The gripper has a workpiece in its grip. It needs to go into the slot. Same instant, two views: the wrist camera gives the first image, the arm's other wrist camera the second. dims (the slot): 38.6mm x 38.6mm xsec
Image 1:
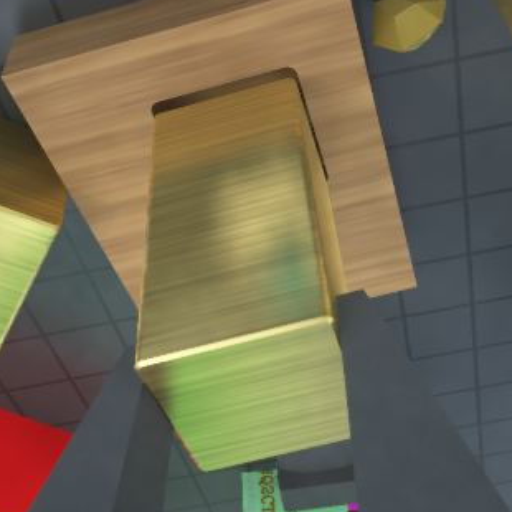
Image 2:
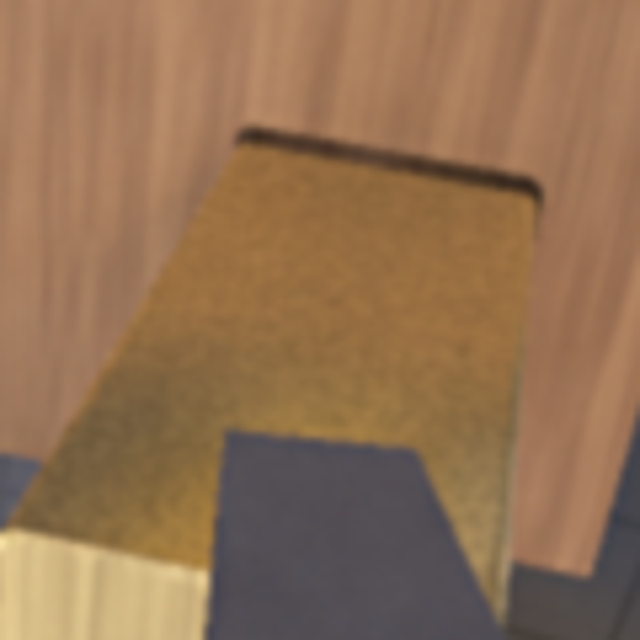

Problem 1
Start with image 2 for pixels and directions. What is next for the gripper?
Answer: It's lined up and straight, so guide it straight in.
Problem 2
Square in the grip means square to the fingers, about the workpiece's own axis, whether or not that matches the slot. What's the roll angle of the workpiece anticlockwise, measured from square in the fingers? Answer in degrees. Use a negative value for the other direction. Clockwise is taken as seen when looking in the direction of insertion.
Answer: 0.0
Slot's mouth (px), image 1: [243, 145]
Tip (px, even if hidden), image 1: [244, 153]
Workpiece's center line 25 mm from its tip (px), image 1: [248, 212]
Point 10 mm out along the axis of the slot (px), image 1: [244, 168]
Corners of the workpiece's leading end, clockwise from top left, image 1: [155, 115], [292, 77], [325, 187], [203, 219]
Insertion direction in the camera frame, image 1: [-0.09, -0.68, 0.73]
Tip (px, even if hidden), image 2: [362, 304]
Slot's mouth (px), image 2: [365, 291]
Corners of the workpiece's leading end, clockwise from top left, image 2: [239, 146], [532, 200], [475, 449], [211, 395]
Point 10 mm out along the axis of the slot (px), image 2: [355, 326]
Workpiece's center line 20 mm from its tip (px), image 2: [338, 381]
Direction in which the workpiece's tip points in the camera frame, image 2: [0.19, -0.48, 0.86]
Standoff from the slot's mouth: 0.3 cm
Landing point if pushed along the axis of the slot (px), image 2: [365, 292]
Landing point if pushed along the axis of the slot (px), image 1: [244, 145]
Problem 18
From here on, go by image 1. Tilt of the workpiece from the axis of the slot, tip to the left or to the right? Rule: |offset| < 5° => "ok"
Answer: ok
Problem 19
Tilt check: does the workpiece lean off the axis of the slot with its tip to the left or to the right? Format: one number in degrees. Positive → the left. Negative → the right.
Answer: 0.6
